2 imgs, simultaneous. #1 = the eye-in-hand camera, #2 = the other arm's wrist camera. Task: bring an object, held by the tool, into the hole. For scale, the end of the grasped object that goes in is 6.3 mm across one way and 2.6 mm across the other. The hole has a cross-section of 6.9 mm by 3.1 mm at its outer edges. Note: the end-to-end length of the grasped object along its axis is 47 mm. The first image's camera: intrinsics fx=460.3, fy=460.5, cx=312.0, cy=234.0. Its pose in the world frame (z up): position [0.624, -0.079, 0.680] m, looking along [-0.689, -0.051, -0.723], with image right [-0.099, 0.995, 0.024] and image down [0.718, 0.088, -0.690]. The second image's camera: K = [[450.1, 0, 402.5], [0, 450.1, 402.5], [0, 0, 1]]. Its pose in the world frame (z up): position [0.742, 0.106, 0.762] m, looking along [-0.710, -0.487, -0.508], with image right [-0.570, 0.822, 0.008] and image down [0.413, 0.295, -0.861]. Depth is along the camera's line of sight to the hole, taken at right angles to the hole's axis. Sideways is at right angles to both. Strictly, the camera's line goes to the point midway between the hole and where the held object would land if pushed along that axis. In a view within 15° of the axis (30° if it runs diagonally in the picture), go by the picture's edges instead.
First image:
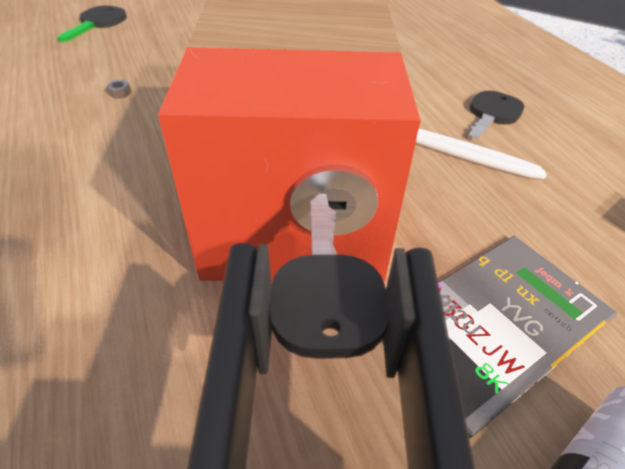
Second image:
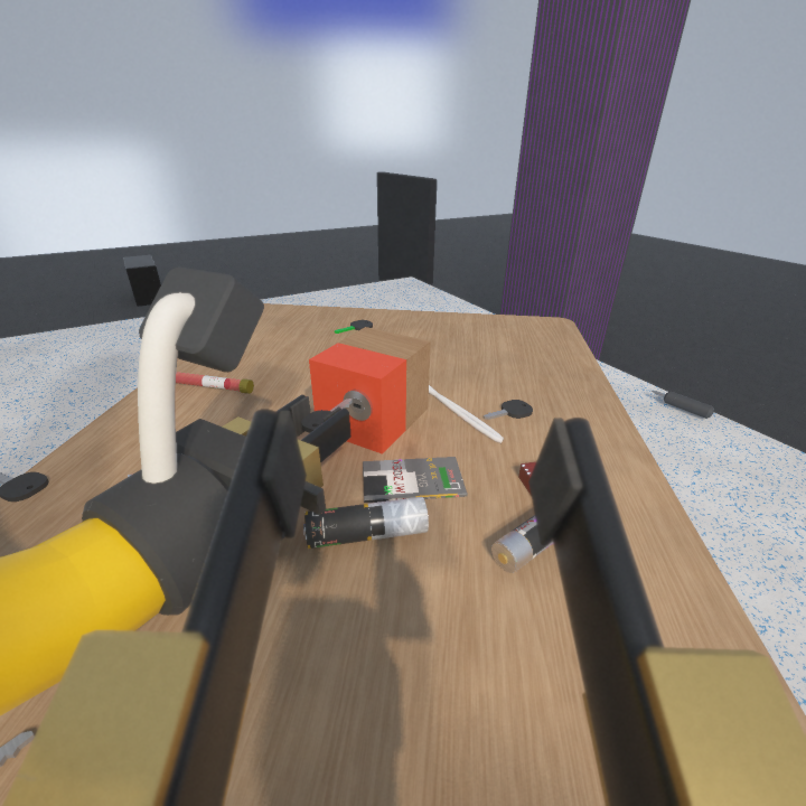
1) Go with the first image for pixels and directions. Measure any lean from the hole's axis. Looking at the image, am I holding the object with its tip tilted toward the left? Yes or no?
Yes
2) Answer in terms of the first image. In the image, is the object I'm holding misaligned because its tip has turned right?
No
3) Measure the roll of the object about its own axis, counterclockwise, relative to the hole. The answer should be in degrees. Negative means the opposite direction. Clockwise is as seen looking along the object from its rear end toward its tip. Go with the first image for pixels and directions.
+1
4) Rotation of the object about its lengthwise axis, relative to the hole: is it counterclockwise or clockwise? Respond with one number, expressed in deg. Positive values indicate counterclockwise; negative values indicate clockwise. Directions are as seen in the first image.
+1
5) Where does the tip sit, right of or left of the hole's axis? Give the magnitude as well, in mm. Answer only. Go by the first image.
3.1 mm left
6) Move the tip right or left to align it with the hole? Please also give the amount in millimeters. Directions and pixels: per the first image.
3.1 mm right
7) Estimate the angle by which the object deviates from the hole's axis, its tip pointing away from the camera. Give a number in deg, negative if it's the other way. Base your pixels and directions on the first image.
+1
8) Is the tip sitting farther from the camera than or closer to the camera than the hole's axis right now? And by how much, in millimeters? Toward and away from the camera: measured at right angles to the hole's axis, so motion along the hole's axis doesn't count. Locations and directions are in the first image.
4.8 mm closer
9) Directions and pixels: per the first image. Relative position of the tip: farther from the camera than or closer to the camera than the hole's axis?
closer
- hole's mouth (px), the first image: (334,205)
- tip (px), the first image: (322,197)
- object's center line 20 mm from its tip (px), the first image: (325,252)
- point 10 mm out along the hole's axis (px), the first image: (335,231)
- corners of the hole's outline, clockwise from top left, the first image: (321,200), (346,201), (346,209), (321,209)
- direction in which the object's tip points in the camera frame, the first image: [-0.03, -0.71, 0.71]
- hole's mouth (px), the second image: (357,405)
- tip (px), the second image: (351,400)
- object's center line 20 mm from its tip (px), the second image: (334,412)
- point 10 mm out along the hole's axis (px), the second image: (349,412)
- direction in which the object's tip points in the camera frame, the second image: [0.46, -0.42, 0.78]
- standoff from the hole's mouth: 2.1 mm
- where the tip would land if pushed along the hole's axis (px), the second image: (352,399)
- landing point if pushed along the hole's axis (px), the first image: (322,192)
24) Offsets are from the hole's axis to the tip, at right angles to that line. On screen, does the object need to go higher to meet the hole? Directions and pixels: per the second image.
No
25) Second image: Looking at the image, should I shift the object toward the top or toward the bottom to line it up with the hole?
Shift it toward the bottom of the image.
